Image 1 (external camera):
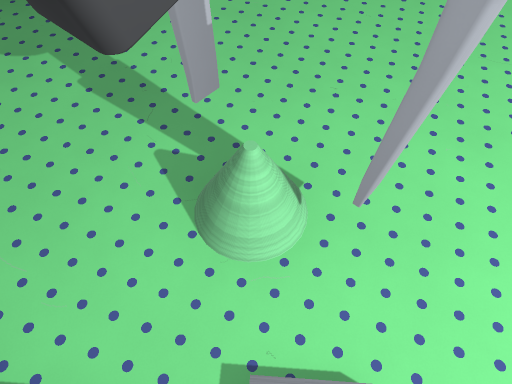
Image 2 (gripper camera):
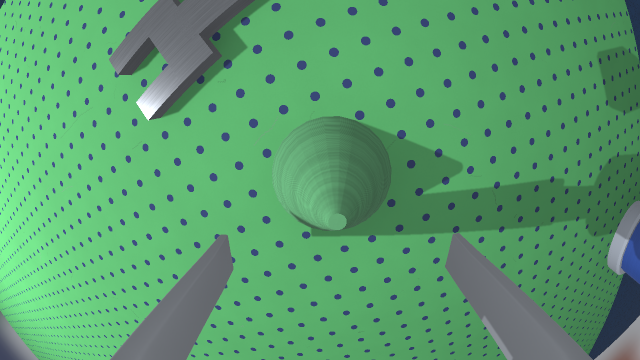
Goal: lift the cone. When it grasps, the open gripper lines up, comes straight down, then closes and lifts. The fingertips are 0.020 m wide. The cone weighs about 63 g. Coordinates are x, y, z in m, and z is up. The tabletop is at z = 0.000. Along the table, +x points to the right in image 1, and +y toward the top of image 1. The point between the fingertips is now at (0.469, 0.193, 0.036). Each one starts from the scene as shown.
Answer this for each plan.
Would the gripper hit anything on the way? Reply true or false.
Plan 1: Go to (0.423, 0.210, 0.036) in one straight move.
true
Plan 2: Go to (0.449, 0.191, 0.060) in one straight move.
false
